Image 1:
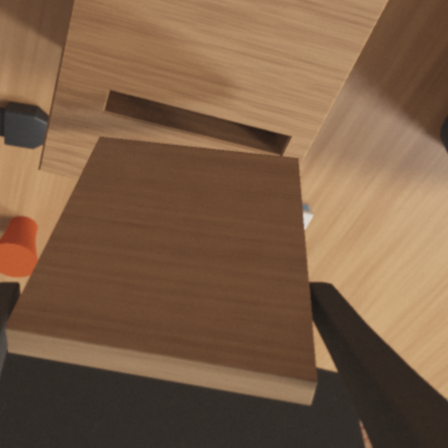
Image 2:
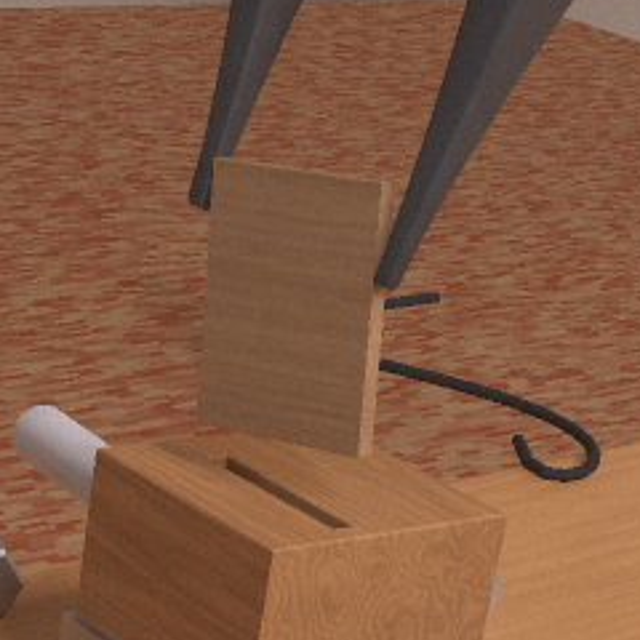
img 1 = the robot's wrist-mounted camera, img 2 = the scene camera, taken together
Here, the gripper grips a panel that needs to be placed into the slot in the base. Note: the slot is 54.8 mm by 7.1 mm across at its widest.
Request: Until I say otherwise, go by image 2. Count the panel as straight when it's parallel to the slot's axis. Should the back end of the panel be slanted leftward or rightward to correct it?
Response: It should be slanted rightward.
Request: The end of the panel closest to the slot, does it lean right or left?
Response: It leans right.
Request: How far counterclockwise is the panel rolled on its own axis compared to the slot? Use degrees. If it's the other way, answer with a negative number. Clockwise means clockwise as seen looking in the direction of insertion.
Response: +14
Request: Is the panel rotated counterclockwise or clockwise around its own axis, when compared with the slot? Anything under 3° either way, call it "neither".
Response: Counterclockwise
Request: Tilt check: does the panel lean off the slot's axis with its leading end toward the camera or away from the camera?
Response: Toward
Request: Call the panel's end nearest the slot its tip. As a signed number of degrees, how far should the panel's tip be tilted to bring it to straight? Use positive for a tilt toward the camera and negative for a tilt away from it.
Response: -7°
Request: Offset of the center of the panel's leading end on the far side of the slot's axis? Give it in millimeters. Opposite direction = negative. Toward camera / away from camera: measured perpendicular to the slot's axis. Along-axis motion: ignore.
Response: -0.5
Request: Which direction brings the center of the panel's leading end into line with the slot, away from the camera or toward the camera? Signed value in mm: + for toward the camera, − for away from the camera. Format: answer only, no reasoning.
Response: -0.5
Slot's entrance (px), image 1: x=197, y=124
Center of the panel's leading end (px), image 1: x=195, y=156
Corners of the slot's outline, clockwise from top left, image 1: x=109, y=91, x=289, y=137, x=280, y=156, x=104, y=111
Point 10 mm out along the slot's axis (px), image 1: x=198, y=142
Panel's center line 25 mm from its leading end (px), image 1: x=184, y=208
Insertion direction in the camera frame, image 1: [0.07, -0.59, 0.81]
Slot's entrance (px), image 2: x=278, y=490
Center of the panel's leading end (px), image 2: x=282, y=438
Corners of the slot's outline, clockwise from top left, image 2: x=207, y=457, x=227, y=455, x=353, y=525, x=333, y=528
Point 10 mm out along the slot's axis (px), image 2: x=284, y=456
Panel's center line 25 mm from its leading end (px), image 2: x=289, y=347
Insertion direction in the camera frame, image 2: [-0.19, 0.91, 0.38]
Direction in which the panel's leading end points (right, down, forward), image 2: [-0.10, 0.96, 0.27]
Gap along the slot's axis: 15.1 mm
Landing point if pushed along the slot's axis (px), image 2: x=274, y=490
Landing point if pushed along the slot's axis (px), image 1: x=194, y=127
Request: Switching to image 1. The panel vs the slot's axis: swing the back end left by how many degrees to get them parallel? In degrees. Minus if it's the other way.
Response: -7
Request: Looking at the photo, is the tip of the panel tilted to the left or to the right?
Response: To the right.
